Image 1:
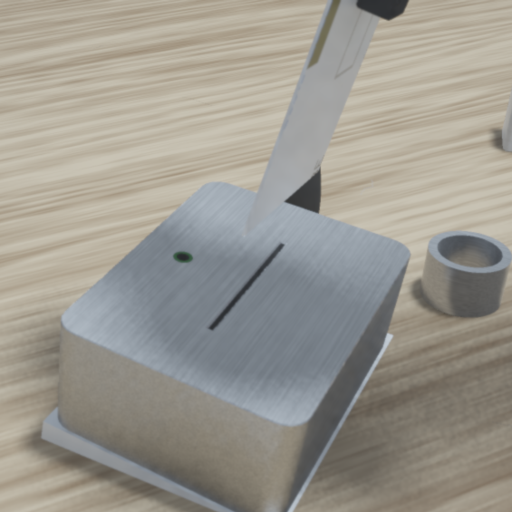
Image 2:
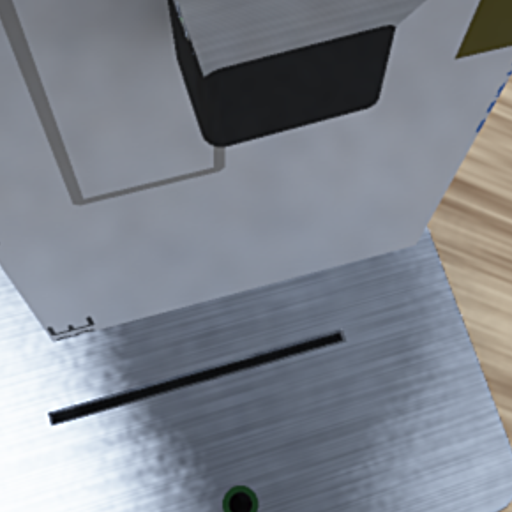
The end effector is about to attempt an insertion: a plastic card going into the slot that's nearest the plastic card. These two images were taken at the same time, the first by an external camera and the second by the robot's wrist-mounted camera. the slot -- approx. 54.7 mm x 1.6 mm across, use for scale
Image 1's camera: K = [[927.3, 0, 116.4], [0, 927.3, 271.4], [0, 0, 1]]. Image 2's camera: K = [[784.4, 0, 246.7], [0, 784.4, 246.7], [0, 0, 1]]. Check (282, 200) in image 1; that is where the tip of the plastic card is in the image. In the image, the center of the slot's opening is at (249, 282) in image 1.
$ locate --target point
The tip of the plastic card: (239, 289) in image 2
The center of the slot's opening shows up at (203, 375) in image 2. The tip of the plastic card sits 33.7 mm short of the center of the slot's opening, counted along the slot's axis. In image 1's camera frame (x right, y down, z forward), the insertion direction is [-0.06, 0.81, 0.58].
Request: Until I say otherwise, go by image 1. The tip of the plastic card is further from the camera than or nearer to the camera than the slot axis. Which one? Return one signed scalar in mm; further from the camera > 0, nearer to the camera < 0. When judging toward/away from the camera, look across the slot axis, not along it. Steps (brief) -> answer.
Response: Leading end at (282, 200), slot at (249, 282)
Gap along the axis ≈ 33.7 mm
Pushed straight in, it lands at (264, 296)
Its miss has a component of 10.6 px nearer to the camera
Scale that way ≈ 1.9 px/mm
Offset = 10.6 / 1.9 = 5.6 mm
=> -5.6

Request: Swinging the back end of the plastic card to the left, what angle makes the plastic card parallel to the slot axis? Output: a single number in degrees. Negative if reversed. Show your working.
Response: Leading end at (282, 200)
50 mm back along its center line: (347, 34)
If it were straight, that would be at (316, 30)
The difference has a component of 31.7 px to the right
At about 4.05 px/mm, that's 31.7 / 4.05 = 7.8 mm
Its back end leans asin(7.8 / 50) = 9° that way, so its leading end points to the left
=> 9

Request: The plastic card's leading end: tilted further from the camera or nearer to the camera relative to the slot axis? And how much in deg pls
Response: Nearer, 3°

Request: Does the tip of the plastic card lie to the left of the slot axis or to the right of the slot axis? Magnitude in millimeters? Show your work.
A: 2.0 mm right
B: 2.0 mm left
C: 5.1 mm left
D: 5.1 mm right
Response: Leading end at (282, 200), slot at (249, 282)
Gap along the axis ≈ 33.7 mm
Pushed straight in, it lands at (264, 296)
Its miss has a component of 17.0 px to the right
Scale that way ≈ 3.31 px/mm
Offset = 17.0 / 3.31 = 5.1 mm
=> D

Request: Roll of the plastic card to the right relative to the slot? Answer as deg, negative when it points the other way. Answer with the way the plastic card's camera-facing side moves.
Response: -1

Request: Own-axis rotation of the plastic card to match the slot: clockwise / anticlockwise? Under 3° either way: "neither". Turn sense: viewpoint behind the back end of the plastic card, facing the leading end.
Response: neither
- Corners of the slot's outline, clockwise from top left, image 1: (280, 242), (284, 244), (213, 328), (208, 326)
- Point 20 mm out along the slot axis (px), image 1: (259, 228)
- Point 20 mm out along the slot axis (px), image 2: (216, 356)
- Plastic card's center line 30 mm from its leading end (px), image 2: (244, 192)
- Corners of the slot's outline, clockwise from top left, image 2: (55, 413), (337, 332), (339, 340), (57, 422)
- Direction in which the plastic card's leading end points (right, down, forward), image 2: [-0.03, 0.40, 0.92]
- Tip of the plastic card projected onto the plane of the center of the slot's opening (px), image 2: (213, 335)
